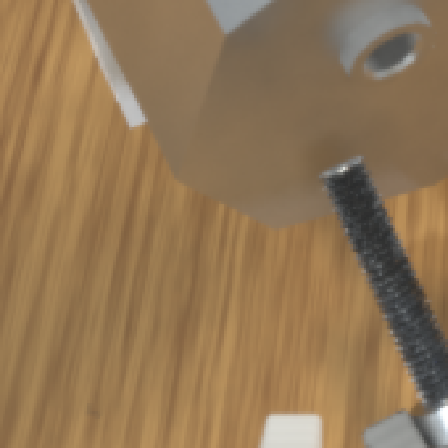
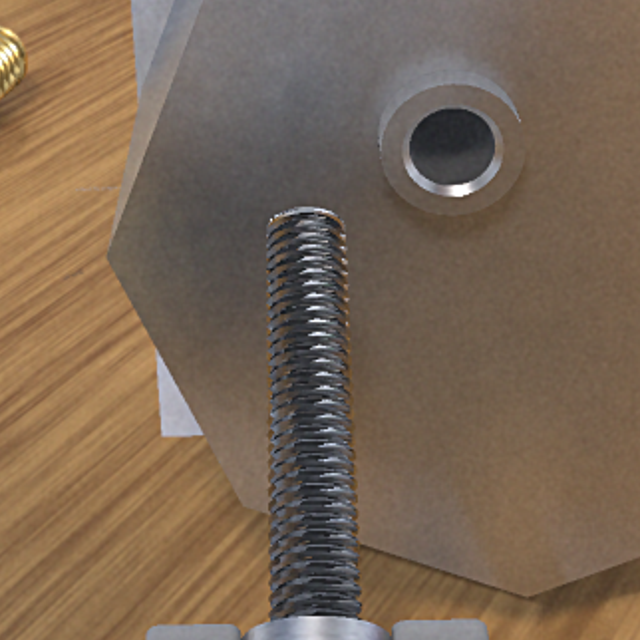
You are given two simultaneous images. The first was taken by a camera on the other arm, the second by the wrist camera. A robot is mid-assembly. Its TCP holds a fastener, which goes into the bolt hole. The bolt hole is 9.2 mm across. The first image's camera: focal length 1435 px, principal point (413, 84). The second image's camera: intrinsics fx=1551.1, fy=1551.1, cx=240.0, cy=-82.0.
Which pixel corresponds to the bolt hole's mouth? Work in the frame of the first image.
(393, 55)
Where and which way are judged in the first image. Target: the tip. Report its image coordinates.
(340, 166)
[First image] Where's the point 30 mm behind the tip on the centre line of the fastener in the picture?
(421, 343)
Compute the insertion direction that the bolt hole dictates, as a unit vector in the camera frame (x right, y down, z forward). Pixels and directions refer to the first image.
[-0.47, -0.75, 0.46]
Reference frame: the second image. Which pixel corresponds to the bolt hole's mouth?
(453, 150)
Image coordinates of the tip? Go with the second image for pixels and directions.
(305, 226)
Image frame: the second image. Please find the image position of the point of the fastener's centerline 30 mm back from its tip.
(313, 530)
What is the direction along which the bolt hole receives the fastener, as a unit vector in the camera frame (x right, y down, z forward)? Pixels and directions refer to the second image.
[0.03, -0.30, 0.95]
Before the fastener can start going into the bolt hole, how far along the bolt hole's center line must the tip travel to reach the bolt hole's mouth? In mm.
12.6 mm
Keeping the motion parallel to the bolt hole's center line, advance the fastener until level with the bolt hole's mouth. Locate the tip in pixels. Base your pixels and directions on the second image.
(304, 169)
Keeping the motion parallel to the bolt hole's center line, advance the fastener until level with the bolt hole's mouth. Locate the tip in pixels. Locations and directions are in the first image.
(304, 103)
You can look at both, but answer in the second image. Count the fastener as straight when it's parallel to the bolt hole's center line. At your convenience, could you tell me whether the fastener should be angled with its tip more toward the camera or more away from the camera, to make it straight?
Away
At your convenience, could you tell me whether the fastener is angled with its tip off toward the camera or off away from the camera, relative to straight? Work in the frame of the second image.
Toward
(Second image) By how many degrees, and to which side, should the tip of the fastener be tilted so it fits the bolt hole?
3° to the left
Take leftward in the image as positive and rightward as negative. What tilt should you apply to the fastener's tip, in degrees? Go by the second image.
3°
